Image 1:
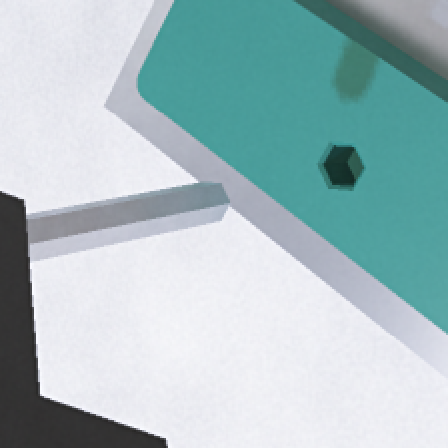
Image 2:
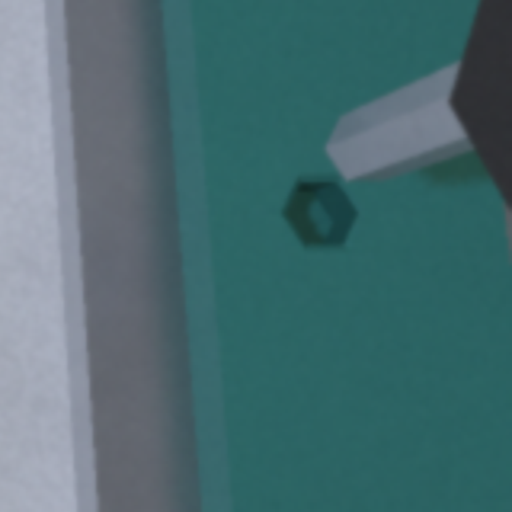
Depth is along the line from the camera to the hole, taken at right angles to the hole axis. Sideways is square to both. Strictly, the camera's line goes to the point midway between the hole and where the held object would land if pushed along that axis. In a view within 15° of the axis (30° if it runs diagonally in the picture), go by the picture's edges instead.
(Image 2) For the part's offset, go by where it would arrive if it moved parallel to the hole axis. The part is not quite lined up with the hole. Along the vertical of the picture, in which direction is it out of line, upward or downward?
Upward

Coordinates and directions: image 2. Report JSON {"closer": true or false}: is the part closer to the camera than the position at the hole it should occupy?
{"closer": true}

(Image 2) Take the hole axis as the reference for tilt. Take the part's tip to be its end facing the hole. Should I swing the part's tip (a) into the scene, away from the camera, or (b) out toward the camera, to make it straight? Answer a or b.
b

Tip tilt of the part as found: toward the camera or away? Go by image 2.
As found, the tip is tilted 3° away from the camera.

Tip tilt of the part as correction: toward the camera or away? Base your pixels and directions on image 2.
As correction, the tip should be tilted 3° toward the camera.
